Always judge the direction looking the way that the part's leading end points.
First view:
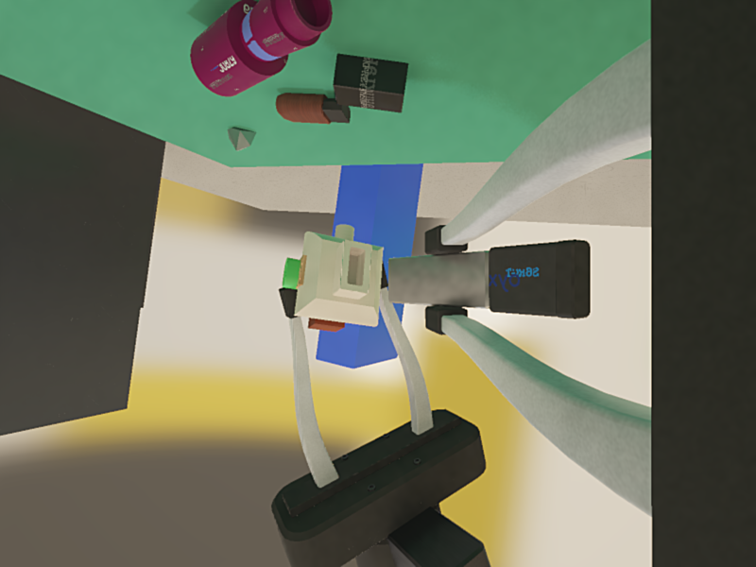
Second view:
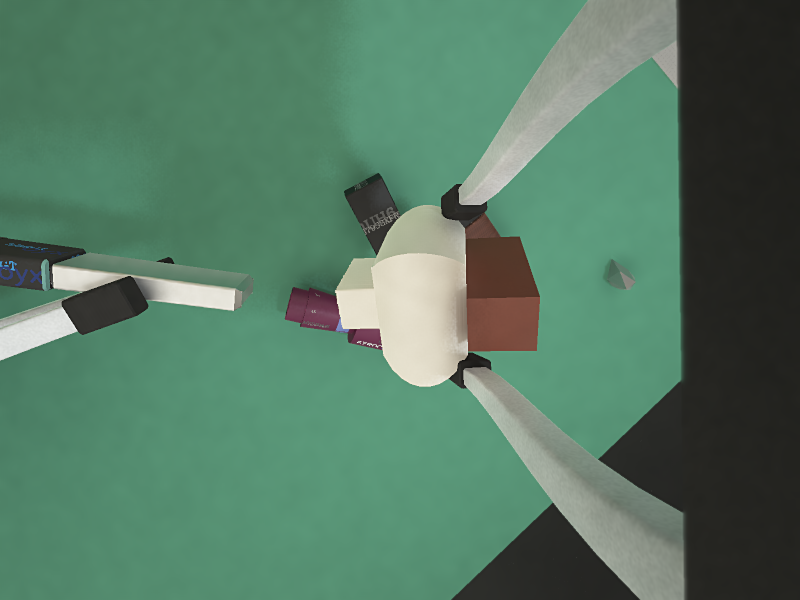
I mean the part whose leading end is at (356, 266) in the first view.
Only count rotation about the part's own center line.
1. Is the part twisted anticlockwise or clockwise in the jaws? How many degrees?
27° anticlockwise

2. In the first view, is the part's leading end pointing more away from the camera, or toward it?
toward
